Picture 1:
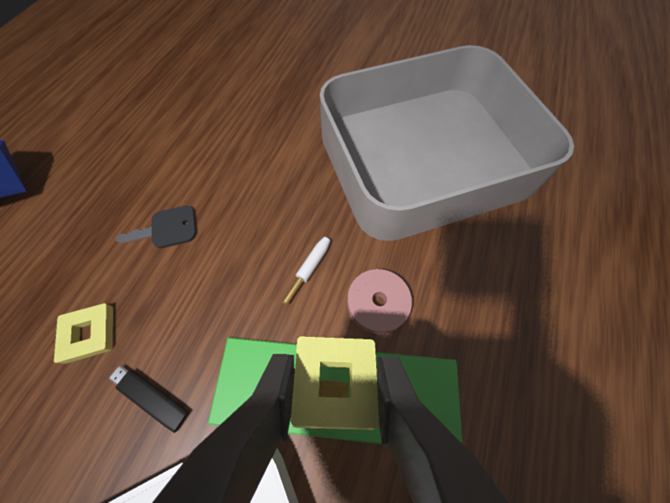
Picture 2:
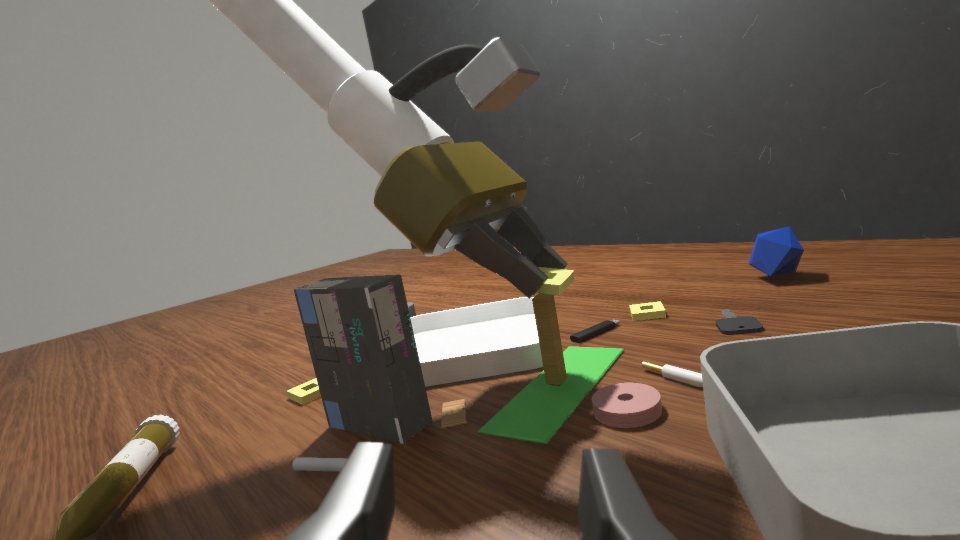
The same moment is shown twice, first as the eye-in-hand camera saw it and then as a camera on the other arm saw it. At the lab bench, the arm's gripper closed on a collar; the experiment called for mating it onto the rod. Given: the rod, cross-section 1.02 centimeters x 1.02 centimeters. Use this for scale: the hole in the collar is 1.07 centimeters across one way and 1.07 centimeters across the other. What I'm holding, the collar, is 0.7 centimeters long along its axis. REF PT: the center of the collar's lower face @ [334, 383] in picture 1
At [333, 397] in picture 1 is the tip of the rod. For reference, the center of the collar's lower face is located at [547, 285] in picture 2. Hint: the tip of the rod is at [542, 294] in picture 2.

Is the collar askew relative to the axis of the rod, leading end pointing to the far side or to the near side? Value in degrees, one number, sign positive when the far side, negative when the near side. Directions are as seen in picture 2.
8

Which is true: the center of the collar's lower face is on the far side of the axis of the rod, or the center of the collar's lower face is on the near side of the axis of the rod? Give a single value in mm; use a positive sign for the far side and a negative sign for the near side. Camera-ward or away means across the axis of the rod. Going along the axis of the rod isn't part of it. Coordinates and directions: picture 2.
-2.1

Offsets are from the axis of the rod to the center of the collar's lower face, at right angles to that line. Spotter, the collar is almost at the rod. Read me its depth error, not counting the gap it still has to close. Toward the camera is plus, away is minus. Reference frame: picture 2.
+2.1 mm

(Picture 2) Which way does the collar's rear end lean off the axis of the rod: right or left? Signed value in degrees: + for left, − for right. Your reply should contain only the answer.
-7

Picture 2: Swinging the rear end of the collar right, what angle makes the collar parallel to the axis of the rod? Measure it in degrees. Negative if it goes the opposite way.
-7

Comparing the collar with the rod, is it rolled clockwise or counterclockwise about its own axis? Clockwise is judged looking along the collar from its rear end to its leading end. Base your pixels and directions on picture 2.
Counterclockwise

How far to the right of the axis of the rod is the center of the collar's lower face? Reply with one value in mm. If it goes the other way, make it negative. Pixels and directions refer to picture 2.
3.7

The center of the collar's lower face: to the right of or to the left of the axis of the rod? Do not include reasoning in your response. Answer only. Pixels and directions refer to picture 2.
Right
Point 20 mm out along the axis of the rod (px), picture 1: [332, 397]
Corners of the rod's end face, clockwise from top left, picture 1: [324, 385], [343, 387], [342, 409], [322, 407]
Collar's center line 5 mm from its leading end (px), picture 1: [335, 380]
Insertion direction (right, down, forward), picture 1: [0.01, 0.43, 0.90]
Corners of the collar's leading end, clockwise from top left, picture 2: [518, 290], [535, 276], [574, 280], [560, 295]
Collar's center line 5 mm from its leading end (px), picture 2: [546, 277]
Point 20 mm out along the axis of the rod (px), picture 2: [537, 263]
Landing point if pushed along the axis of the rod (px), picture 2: [548, 294]
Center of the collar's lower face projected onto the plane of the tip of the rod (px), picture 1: [334, 383]

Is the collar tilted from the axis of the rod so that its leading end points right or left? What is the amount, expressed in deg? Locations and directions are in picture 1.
Left, 5°

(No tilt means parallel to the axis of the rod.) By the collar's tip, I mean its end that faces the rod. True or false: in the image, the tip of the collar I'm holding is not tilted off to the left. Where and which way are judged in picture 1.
False
